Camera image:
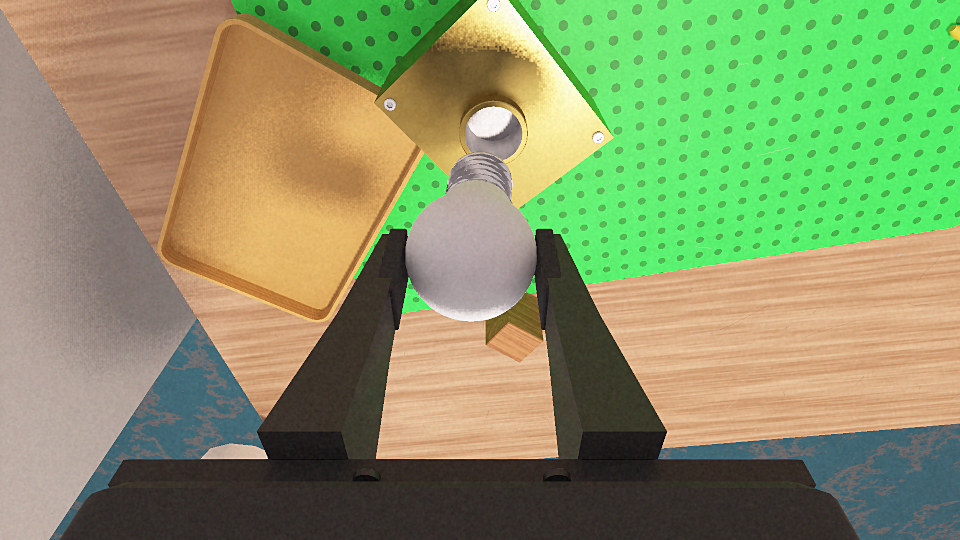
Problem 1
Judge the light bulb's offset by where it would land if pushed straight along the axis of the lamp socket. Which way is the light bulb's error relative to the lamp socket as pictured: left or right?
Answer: Left
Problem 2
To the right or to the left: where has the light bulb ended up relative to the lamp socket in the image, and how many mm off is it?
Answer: To the left, 6 mm
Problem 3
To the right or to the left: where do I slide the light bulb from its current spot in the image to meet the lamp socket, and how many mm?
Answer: To the right, 6 mm
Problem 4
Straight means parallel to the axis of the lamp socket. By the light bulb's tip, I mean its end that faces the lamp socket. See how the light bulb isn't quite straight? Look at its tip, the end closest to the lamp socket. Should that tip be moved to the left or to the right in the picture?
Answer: Left
